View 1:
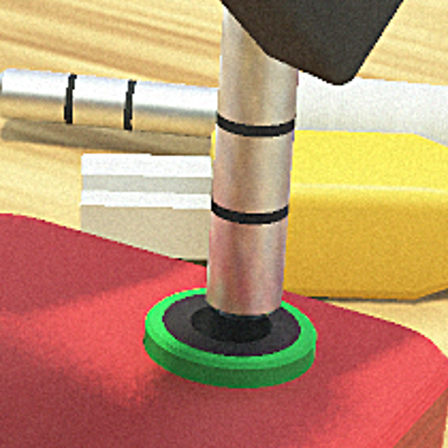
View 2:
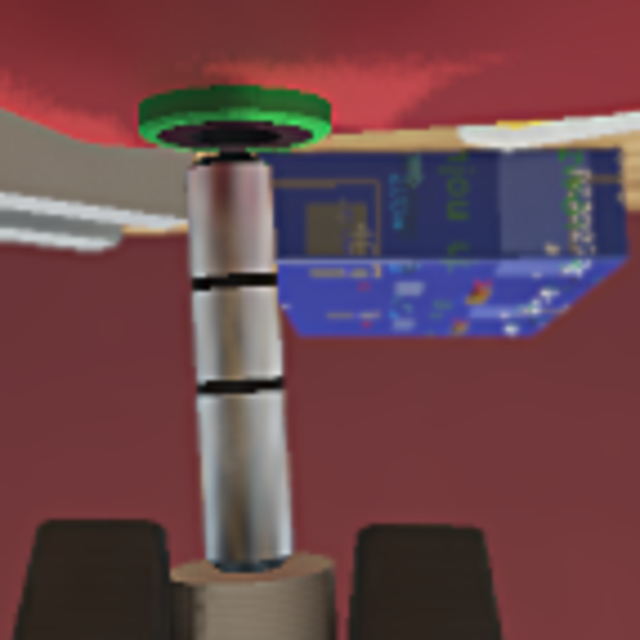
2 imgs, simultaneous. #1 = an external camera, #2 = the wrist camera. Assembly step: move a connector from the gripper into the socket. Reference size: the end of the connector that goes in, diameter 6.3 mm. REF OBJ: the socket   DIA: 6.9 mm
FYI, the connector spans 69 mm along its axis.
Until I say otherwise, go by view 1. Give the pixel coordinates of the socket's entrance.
x=231, y=324
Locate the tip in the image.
x=242, y=309
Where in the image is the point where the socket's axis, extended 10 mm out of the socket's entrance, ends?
x=242, y=215
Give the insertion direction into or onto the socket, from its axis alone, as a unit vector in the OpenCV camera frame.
[-0.07, 0.87, 0.49]
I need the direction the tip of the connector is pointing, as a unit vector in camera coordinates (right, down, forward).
[-0.04, 0.89, 0.46]
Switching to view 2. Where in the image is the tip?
x=227, y=157
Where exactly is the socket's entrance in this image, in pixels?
x=235, y=136
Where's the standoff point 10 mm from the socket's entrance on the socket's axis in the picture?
x=237, y=269
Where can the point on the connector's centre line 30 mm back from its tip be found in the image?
x=250, y=567
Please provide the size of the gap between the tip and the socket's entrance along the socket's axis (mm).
1.5 mm
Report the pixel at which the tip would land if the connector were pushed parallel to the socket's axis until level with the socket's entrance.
x=227, y=137
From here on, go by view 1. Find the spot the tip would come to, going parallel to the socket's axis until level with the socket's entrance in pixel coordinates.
x=241, y=325
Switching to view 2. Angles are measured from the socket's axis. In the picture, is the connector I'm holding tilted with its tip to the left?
Yes
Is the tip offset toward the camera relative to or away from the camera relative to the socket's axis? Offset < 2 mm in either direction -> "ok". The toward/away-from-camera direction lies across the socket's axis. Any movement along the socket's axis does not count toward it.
ok
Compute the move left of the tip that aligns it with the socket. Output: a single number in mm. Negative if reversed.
-0.6
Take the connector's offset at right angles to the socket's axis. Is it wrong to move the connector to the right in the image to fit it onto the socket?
No
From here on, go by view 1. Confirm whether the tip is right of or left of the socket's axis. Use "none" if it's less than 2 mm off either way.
none
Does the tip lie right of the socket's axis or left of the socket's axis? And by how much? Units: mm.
Right, 0.8 mm
